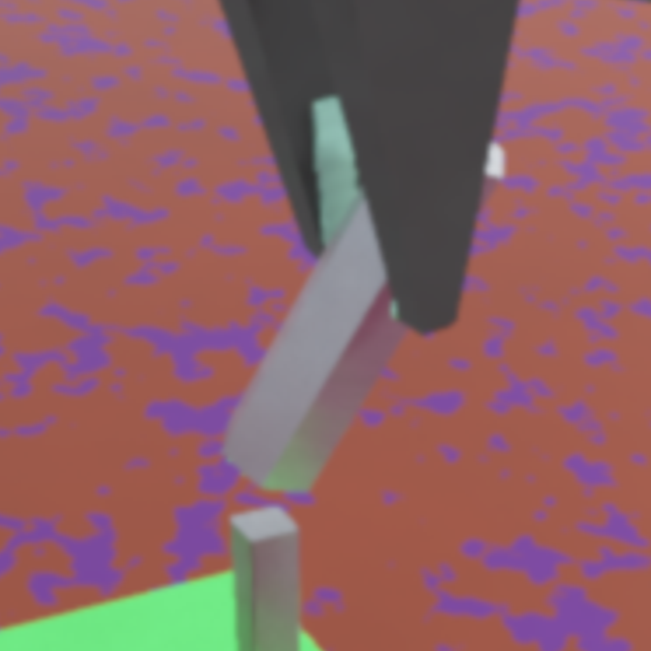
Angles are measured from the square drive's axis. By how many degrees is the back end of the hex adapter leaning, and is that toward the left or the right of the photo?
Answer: 26°, toward the right.
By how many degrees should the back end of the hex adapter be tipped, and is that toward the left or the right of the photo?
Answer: 26°, toward the left.
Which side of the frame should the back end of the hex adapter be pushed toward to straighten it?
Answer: Left
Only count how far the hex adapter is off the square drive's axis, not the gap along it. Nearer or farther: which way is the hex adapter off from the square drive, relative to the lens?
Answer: Farther
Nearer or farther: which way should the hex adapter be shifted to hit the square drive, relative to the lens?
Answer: Nearer
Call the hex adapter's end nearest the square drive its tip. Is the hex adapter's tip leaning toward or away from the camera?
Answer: It's leaning away from the camera.
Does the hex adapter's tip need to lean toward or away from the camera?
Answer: It needs to lean toward the camera.
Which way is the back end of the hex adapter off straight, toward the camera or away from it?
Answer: Toward the camera, by 10°.
